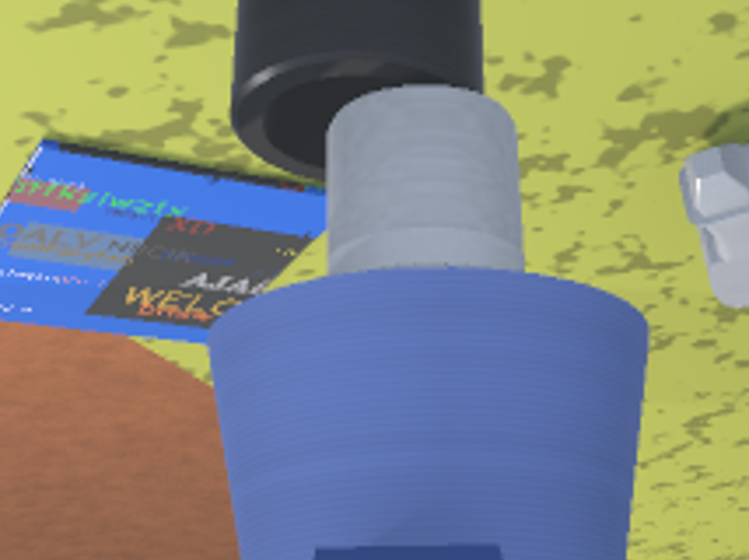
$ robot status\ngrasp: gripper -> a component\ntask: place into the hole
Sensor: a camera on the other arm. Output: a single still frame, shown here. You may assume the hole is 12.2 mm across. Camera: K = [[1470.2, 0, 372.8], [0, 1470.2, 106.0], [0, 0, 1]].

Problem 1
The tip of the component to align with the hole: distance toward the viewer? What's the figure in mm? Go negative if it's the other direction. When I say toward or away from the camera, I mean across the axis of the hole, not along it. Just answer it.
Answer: -1.0
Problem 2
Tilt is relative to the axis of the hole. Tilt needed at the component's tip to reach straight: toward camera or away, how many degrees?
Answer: Away, 4°
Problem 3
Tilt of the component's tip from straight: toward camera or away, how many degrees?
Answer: Toward, 4°
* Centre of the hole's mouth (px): [357, 126]
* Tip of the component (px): [421, 126]
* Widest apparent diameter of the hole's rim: 190 px
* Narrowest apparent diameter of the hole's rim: 96 px
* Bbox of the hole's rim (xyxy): [262, 75, 452, 172]
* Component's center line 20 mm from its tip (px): [430, 442]
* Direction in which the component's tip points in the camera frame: [-0.01, -0.89, 0.45]
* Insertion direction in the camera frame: [0.01, -0.85, 0.52]
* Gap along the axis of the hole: 0.6 mm
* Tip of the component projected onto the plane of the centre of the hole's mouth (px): [421, 118]
